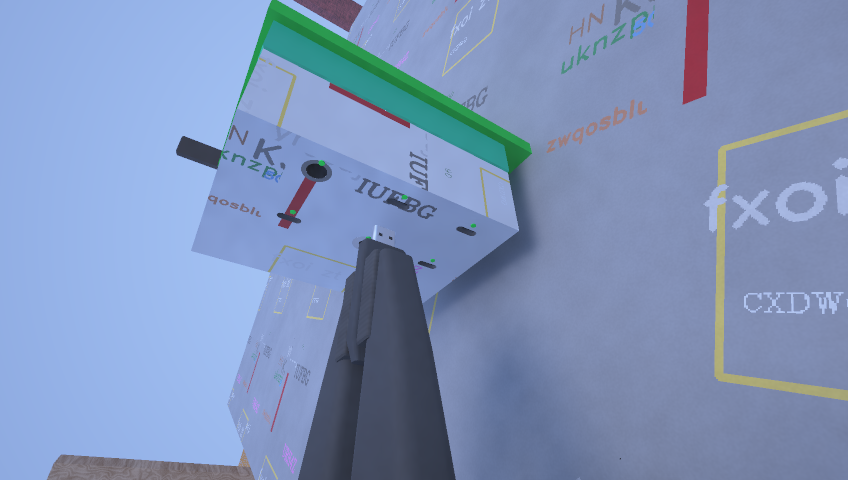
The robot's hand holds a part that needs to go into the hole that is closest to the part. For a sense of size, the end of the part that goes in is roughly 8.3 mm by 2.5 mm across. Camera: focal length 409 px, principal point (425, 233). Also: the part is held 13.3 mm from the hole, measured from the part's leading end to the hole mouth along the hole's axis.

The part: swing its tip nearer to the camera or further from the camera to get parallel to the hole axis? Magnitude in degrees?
3° further
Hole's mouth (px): (398, 204)
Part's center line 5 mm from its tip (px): (383, 242)
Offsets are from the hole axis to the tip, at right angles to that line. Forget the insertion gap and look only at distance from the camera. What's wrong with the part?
Too close to the camera.
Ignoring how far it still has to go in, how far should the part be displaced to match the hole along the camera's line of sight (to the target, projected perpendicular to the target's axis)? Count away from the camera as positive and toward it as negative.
+2.1 mm
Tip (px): (384, 229)
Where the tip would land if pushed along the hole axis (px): (386, 199)
